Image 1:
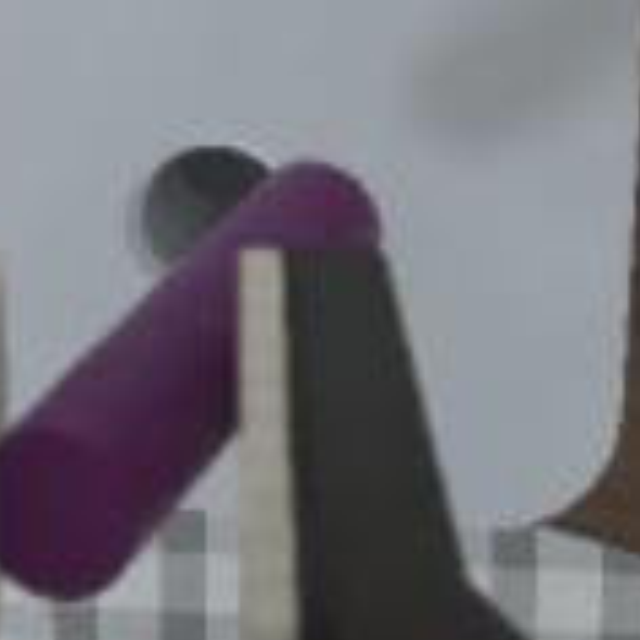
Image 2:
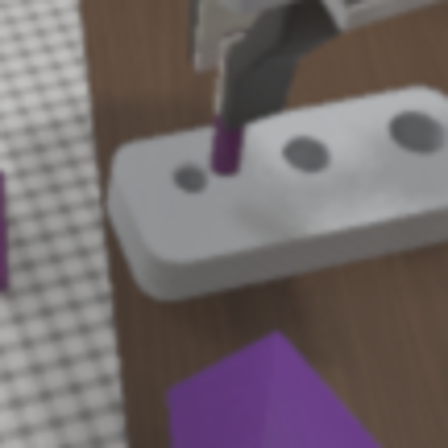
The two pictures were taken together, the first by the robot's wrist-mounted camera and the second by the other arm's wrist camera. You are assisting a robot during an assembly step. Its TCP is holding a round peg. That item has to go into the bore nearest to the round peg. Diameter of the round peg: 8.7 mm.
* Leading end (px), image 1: x=315, y=227
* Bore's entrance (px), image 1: x=214, y=222
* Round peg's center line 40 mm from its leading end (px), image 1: x=62, y=503
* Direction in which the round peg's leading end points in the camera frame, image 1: [0.34, -0.17, 0.93]
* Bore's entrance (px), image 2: x=192, y=177
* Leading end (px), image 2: x=224, y=167
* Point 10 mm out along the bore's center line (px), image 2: x=198, y=155
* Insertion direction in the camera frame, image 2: [-0.01, 0.57, 0.82]
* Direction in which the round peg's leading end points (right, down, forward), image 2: [0.05, 0.74, 0.67]
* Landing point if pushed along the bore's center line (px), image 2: x=216, y=193
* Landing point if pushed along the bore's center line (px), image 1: x=326, y=164
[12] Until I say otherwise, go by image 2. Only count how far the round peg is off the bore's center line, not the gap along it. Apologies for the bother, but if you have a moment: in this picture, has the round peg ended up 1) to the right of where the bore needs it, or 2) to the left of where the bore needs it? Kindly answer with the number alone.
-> 1
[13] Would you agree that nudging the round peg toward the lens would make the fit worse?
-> Yes
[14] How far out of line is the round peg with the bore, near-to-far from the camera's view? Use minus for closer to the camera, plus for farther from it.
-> -3.6 mm
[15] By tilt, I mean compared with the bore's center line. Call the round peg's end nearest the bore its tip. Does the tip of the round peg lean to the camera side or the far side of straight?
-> It leans to the camera side, by 11.8°.
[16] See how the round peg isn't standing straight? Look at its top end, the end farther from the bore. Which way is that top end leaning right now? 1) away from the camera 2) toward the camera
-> 1
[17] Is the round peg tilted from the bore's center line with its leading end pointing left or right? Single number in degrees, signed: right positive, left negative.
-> 7.6
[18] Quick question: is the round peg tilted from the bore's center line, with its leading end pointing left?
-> No
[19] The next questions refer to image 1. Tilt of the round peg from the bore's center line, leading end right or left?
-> Right
